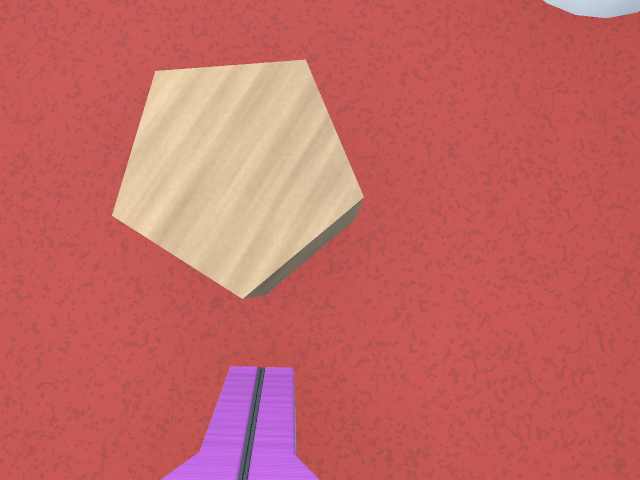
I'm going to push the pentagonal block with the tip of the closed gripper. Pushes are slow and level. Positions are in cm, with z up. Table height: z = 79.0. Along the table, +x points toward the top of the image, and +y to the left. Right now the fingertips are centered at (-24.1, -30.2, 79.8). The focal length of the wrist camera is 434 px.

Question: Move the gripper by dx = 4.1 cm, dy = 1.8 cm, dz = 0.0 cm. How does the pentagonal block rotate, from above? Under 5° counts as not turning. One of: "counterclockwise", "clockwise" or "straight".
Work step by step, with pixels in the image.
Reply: The push goes from (264, 391) to (199, 234).
In the image, it goes mostly up.
The center of mass is at (249, 184). Projected to the push's height, it's at (254, 191).
The push's line passes left of the center of mass.
Pushing up, left of the center of mass, turns it clockwise.
Answer: clockwise
